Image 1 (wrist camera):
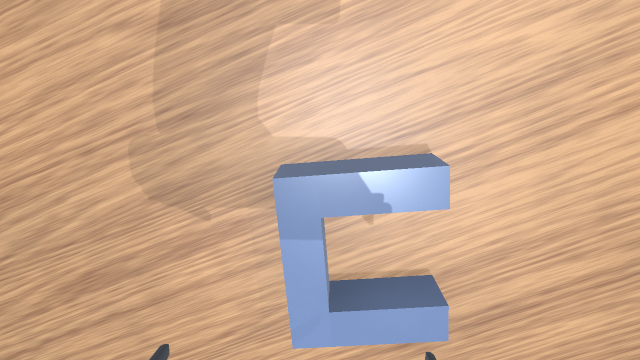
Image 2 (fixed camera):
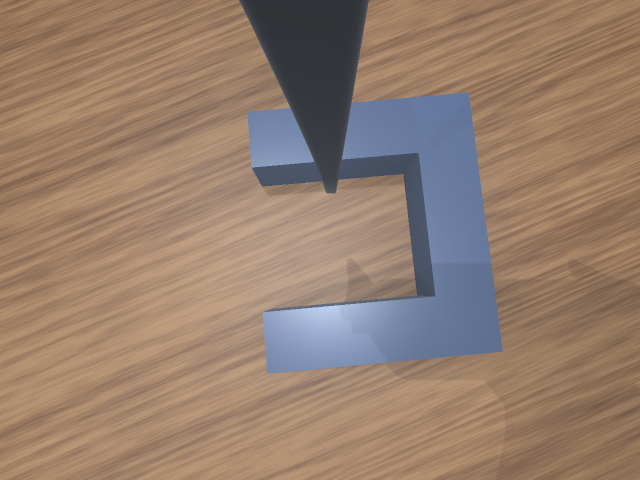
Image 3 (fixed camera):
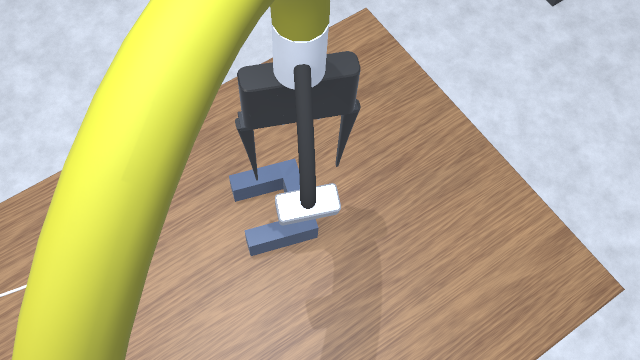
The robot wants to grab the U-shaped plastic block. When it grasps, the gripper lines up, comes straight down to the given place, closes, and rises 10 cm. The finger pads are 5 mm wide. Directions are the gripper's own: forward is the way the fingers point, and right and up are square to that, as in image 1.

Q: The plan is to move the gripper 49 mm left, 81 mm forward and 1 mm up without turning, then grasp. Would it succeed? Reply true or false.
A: false
